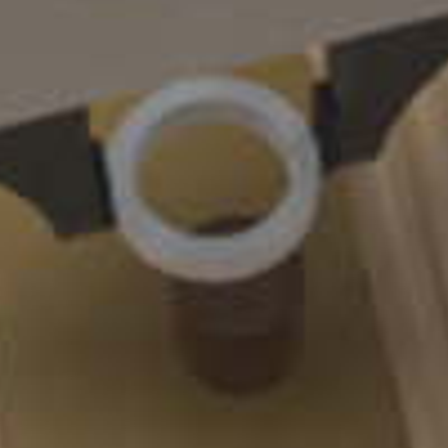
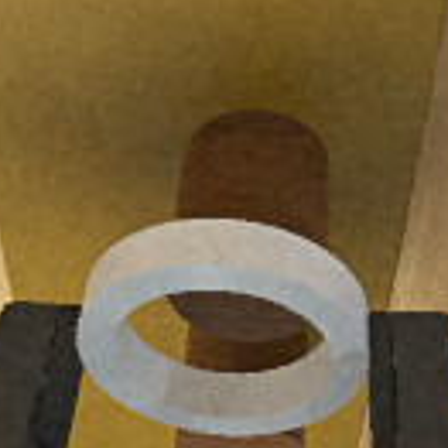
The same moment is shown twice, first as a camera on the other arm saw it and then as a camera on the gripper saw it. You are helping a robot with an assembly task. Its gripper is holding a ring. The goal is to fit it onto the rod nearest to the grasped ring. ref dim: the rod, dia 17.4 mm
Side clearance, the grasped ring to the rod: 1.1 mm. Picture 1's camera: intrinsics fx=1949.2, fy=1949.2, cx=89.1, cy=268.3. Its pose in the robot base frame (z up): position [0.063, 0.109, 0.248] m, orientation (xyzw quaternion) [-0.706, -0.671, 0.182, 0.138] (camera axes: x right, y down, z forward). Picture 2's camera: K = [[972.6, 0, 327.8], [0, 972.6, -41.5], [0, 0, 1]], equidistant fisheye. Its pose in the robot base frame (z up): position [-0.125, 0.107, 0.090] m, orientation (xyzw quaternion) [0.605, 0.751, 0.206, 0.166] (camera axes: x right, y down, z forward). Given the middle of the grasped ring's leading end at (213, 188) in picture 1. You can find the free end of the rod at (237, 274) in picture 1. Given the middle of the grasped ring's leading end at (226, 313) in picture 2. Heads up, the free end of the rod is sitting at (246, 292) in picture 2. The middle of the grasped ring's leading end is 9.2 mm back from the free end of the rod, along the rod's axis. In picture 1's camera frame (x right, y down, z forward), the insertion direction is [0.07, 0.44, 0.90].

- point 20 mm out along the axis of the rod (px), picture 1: (237, 200)
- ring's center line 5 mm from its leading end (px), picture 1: (212, 169)
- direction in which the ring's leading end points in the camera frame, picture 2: [0.00, -0.50, 0.86]
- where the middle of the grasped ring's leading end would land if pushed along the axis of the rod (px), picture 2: (233, 241)
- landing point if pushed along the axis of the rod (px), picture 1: (214, 222)
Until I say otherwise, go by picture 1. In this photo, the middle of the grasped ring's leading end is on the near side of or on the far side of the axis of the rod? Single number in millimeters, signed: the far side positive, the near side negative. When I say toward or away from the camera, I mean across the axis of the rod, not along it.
7.5
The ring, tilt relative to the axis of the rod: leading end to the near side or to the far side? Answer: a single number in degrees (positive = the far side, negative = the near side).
-0.4
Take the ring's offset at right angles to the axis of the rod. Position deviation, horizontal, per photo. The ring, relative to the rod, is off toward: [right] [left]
Left
